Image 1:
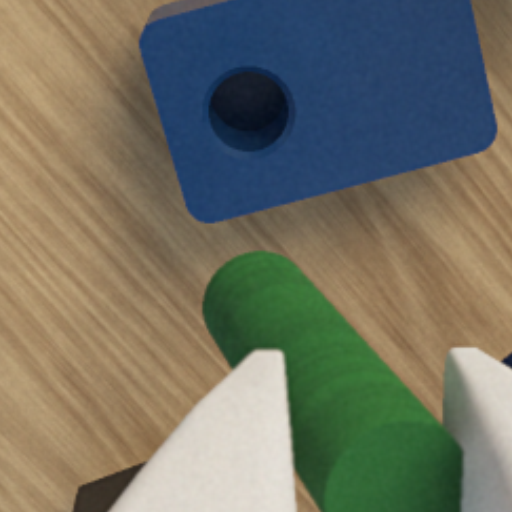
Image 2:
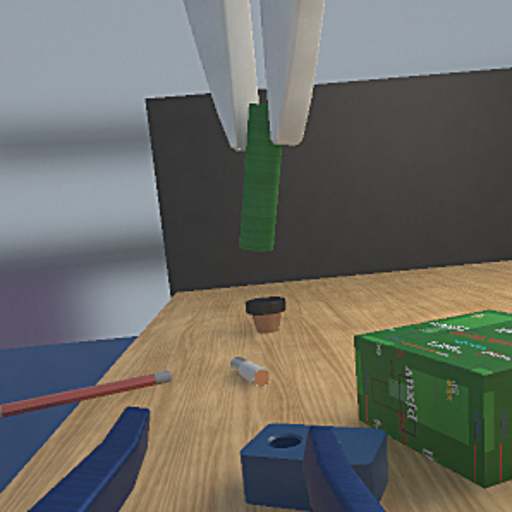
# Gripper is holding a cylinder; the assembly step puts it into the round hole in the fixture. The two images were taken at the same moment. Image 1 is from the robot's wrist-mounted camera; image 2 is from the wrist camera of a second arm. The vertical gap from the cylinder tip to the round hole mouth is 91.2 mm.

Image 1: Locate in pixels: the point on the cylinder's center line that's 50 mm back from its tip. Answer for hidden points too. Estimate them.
(377, 463)
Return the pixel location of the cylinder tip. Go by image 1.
(256, 304)
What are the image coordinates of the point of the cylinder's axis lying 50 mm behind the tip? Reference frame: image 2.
(265, 122)
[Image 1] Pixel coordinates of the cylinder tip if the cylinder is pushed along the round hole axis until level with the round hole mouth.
(250, 153)
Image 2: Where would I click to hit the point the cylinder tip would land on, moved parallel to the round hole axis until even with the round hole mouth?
(275, 446)
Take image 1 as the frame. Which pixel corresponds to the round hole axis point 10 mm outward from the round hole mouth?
(249, 123)
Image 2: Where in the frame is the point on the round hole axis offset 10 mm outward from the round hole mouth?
(282, 420)
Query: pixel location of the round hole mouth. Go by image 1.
(248, 113)
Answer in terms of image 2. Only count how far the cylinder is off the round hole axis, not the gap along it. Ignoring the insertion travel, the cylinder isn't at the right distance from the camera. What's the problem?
It's too close to the camera.
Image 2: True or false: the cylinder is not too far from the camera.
True
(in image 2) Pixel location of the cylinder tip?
(256, 247)
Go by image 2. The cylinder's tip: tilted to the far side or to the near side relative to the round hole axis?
Far side
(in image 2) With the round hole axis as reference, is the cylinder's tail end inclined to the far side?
No
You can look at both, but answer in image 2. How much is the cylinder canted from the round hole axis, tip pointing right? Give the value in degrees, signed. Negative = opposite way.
-10
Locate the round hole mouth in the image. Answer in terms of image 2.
(284, 440)
